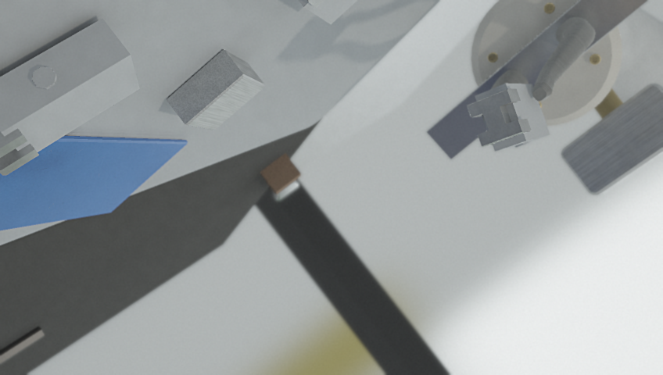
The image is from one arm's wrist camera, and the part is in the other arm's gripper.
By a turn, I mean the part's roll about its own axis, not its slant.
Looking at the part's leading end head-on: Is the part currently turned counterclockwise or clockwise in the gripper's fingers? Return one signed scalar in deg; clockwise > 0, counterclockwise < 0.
18
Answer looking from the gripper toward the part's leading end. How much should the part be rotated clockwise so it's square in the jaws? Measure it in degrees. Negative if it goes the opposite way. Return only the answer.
18
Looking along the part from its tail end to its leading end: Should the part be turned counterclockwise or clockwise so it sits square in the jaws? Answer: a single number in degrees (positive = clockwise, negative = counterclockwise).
18
